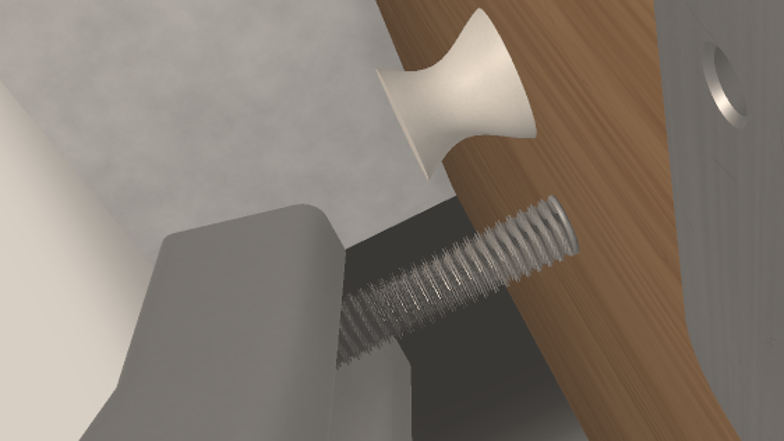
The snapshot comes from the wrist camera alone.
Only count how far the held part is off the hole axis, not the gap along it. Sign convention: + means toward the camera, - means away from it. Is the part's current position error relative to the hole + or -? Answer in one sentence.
The error is -.
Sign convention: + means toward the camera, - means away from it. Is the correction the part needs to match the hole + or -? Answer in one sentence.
The correction is +.
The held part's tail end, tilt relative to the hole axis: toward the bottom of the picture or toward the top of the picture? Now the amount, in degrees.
0 degrees
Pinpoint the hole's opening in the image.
x=723, y=85
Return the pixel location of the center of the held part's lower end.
x=566, y=223
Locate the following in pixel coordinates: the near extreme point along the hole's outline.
x=734, y=79
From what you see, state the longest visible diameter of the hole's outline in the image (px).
75 px
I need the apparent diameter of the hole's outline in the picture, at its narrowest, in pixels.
24 px
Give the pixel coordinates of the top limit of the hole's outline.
x=708, y=51
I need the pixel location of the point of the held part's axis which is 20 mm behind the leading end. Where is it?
x=365, y=320
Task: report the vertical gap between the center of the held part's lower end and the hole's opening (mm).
16.2 mm
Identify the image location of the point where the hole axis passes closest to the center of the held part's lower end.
x=549, y=170
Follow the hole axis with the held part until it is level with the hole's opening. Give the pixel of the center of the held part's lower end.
x=730, y=143
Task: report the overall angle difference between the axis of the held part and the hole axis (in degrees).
0 degrees
